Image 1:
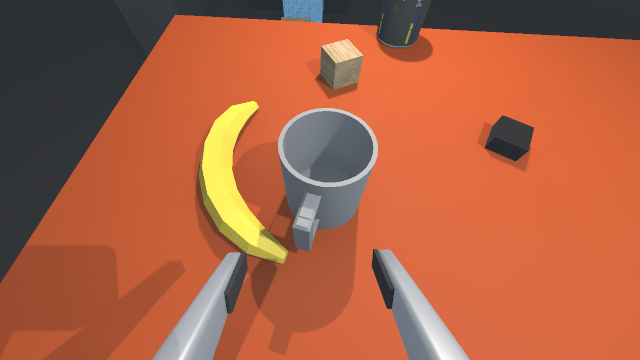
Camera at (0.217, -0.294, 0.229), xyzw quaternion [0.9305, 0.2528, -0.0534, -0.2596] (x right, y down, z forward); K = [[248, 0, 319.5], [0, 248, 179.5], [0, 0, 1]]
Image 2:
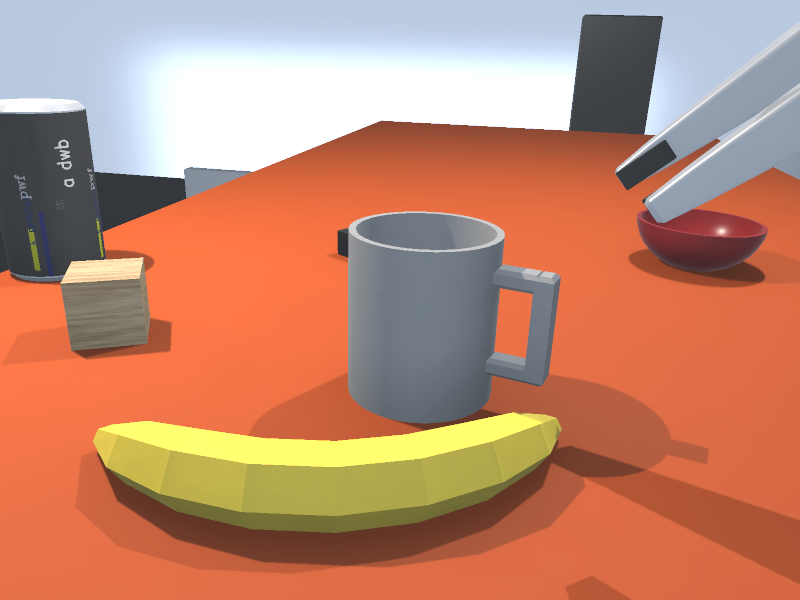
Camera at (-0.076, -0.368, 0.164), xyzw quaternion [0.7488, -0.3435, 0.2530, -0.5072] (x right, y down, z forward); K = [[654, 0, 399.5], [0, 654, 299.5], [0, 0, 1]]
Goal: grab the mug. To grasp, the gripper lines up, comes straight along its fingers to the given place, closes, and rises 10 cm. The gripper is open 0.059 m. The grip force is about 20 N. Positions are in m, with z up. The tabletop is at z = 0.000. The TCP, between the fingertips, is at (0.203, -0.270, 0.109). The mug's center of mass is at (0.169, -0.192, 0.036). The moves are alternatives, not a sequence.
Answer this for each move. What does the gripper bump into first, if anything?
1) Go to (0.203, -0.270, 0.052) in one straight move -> Nothing
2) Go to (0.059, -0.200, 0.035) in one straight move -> The mug
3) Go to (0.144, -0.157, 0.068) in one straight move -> The mug
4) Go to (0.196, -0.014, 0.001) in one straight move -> The mug
